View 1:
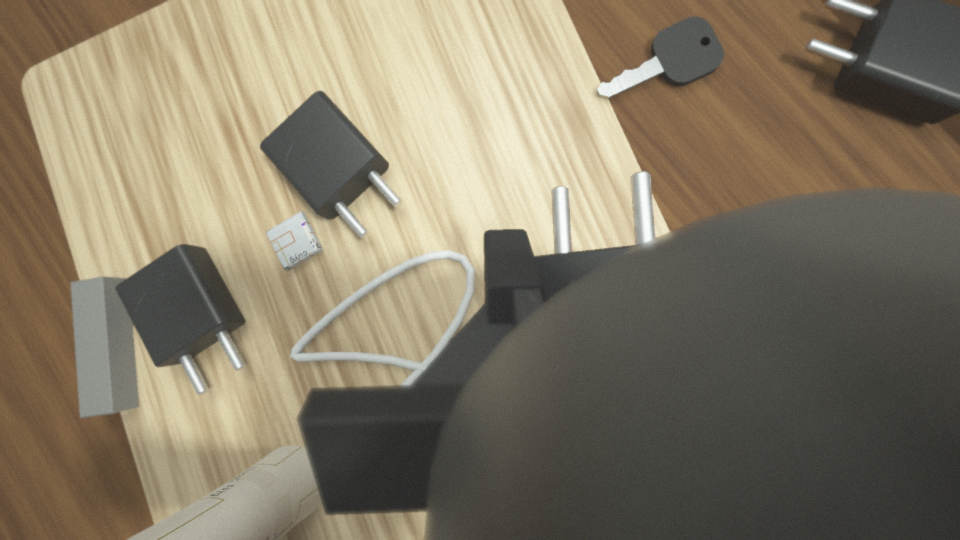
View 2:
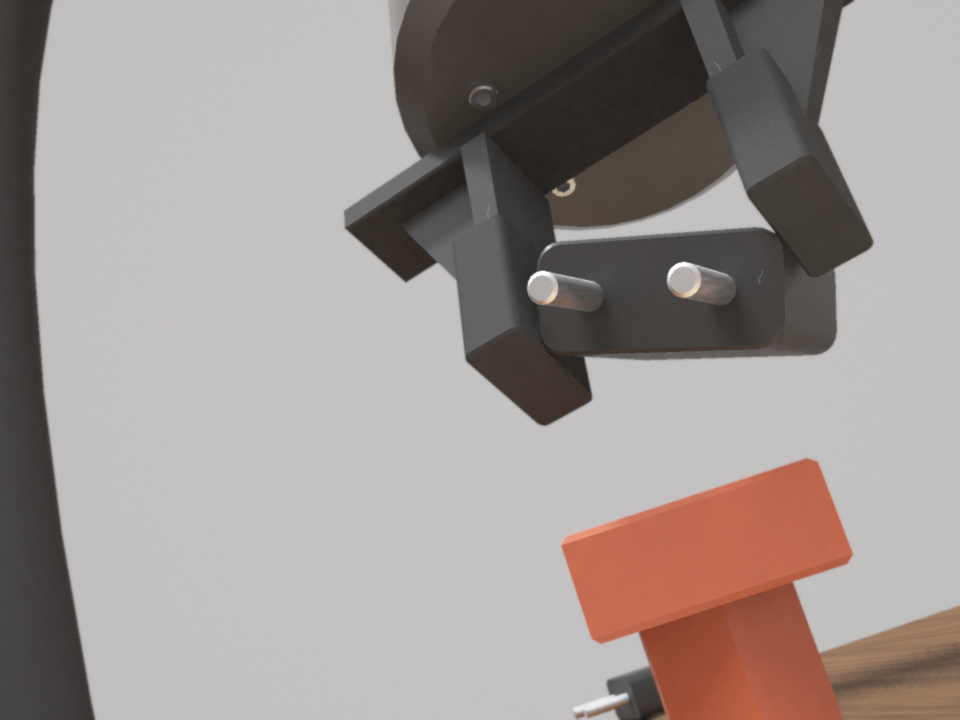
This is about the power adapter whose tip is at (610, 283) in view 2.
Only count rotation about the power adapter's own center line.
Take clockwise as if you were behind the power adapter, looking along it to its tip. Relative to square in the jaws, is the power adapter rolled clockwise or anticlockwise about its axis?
Anticlockwise

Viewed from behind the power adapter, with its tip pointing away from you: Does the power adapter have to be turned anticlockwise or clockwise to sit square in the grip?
Clockwise
